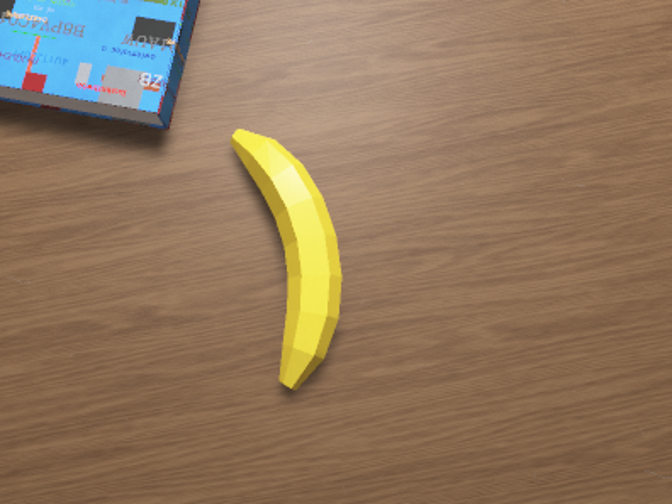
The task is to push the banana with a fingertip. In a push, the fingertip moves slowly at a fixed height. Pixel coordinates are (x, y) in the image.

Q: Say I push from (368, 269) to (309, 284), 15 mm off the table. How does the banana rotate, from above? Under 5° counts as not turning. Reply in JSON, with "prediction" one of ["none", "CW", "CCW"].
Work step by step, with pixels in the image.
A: In the image, it goes mostly left.
The center of mass is at (298, 244).
The push's line passes below the center of mass.
Pushing left, below the center of mass, turns it clockwise.
Answer: {"prediction": "CW"}
